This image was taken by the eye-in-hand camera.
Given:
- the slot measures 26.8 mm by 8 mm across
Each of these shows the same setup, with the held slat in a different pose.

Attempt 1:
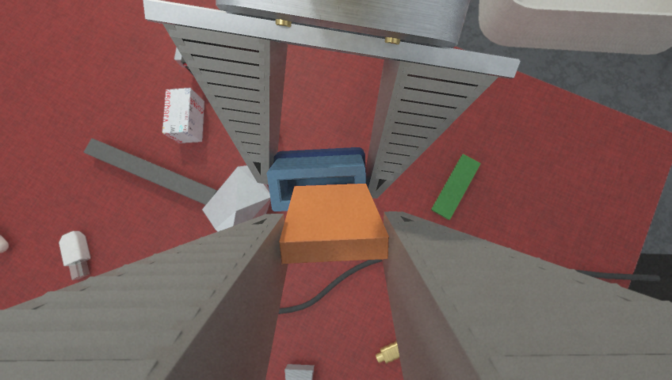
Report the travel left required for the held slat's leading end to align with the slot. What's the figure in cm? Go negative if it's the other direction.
0.48

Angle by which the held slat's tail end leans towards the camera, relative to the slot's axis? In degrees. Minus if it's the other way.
2

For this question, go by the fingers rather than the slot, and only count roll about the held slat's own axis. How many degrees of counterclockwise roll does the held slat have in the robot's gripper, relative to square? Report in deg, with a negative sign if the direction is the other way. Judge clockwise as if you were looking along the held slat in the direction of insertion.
0
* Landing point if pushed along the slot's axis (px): (330, 189)
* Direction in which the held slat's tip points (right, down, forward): [-0.04, -0.34, 0.94]

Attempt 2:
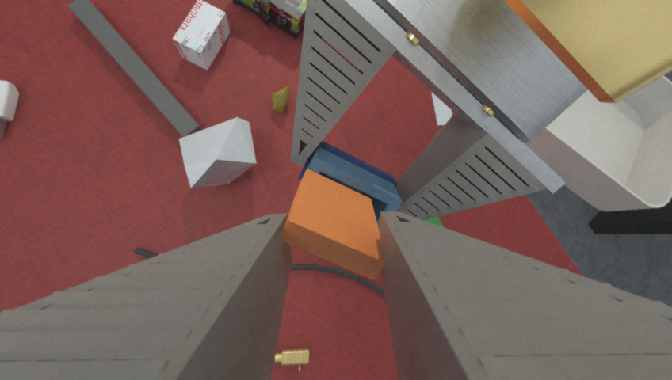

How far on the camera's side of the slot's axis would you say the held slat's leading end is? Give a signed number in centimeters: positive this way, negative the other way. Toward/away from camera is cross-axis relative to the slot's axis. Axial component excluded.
0.32

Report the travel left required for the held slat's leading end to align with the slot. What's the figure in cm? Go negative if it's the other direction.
-0.47

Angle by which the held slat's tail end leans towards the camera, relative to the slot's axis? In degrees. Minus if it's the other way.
0

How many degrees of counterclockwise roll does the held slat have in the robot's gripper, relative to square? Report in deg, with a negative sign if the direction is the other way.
-28
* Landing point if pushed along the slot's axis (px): (335, 190)
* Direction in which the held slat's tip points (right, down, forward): [0.01, -0.37, 0.93]
